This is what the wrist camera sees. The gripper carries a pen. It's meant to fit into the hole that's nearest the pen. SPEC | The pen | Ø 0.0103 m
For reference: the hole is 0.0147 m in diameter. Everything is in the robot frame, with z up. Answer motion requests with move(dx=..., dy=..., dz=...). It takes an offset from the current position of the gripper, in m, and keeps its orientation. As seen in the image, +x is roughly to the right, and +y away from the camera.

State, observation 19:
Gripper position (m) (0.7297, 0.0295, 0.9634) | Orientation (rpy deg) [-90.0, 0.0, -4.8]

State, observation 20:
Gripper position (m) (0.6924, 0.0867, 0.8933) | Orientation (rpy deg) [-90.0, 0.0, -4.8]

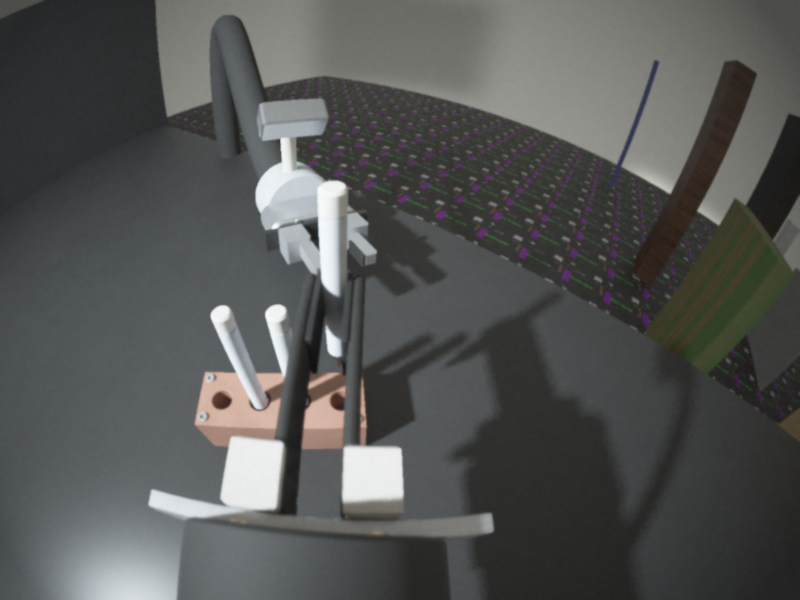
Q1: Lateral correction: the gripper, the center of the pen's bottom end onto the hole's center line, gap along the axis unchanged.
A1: move(dx=-0.0001, dy=0.0000, dz=0.0000)
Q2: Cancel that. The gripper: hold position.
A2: move(dx=0.0000, dy=0.0000, dz=0.0000)
